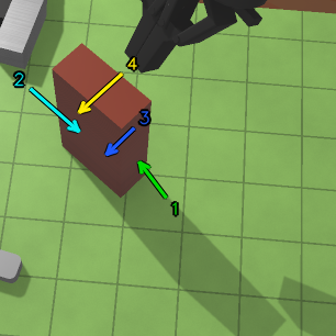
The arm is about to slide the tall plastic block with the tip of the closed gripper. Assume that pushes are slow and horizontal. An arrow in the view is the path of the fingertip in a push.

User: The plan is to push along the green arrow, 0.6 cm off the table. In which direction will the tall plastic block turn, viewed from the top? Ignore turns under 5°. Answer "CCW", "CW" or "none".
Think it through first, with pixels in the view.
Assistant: The push goes from (165, 196) to (139, 162).
In the view, it goes mostly up.
The center of mass is at (102, 125). Projected to the push's height, it's at (103, 156).
The push's line passes right of the center of mass.
Pushing up, right of the center of mass, turns it counterclockwise.
Answer: CCW
